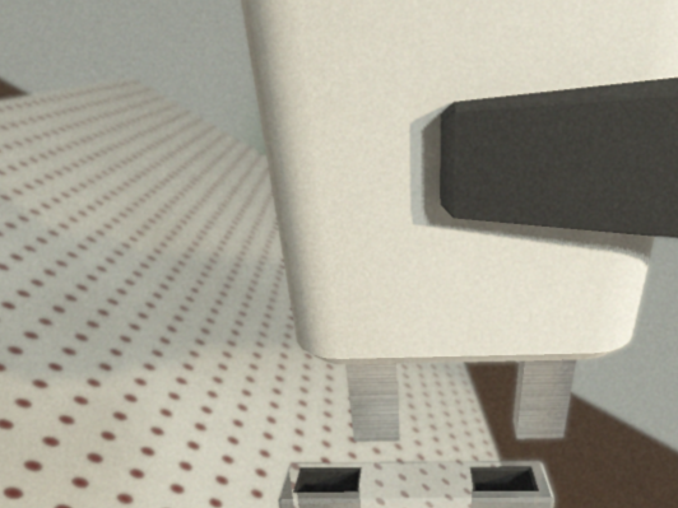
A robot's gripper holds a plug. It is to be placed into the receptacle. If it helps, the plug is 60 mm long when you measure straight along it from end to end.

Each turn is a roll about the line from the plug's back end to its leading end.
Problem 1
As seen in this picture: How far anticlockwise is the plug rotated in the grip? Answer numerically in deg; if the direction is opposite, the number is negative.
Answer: 0
